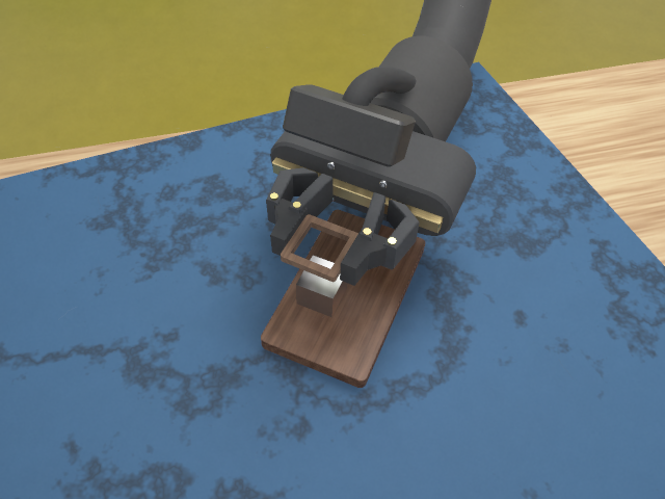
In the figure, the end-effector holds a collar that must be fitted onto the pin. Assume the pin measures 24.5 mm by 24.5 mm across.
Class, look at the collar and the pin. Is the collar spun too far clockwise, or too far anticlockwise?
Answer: clockwise

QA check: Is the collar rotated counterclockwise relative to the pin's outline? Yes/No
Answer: No

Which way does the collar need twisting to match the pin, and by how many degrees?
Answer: Counterclockwise, 3°

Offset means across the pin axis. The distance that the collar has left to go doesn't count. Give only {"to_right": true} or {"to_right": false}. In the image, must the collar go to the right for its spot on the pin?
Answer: {"to_right": true}

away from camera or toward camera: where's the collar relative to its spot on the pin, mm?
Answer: toward camera, 2.1 mm

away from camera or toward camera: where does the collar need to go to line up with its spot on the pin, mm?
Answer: away from camera, 2.1 mm
